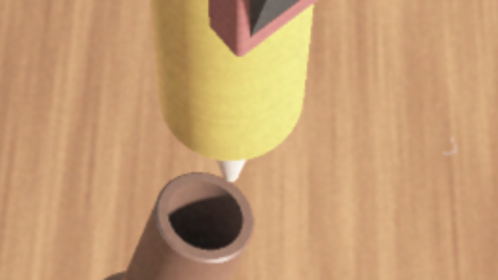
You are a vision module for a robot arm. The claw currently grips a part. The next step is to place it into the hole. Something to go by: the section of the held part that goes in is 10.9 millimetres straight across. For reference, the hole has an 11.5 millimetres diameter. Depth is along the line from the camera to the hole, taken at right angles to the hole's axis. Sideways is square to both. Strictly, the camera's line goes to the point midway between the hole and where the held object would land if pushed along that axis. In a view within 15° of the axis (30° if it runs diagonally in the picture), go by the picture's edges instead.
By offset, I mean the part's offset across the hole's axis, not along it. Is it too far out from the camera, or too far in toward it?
Too far out from the camera, 3.5 mm.
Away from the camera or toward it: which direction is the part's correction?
Toward the camera.
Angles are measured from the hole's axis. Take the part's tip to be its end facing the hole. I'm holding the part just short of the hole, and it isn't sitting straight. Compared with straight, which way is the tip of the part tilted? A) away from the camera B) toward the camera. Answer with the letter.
A
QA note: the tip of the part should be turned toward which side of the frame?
Left
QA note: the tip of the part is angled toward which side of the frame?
Right
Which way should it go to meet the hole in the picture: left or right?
Left
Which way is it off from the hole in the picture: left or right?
Right
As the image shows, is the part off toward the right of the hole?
Yes
